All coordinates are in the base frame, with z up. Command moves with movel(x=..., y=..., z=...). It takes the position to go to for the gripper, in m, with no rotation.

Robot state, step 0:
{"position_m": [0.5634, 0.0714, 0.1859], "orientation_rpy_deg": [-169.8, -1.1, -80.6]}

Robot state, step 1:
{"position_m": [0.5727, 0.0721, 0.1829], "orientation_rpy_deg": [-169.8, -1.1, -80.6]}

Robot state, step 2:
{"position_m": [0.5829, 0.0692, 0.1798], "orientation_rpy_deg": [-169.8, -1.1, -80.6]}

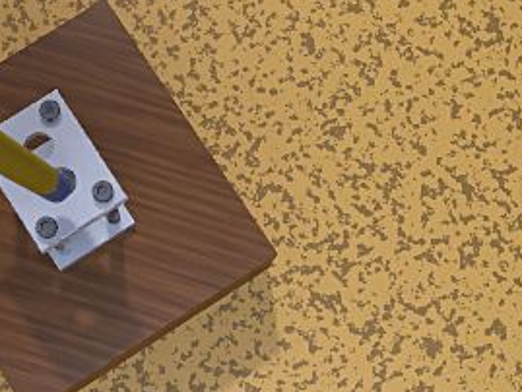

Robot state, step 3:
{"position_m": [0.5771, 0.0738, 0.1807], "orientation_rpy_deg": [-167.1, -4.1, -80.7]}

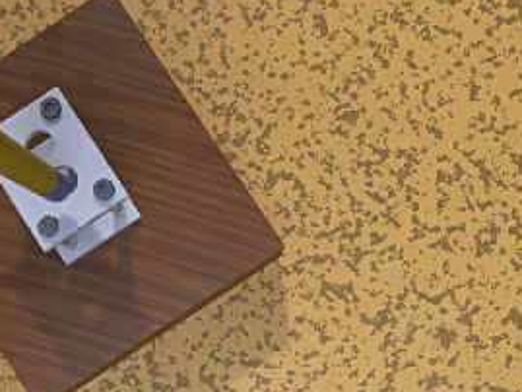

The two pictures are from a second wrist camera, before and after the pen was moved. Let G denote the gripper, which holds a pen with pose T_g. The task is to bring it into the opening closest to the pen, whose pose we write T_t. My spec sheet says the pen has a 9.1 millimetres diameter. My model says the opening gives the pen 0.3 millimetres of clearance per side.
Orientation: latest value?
[-167.1, -4.1, -80.7]
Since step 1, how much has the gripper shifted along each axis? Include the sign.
[0.0044, 0.0017, -0.0022]
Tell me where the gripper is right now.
[0.5771, 0.0738, 0.1807]
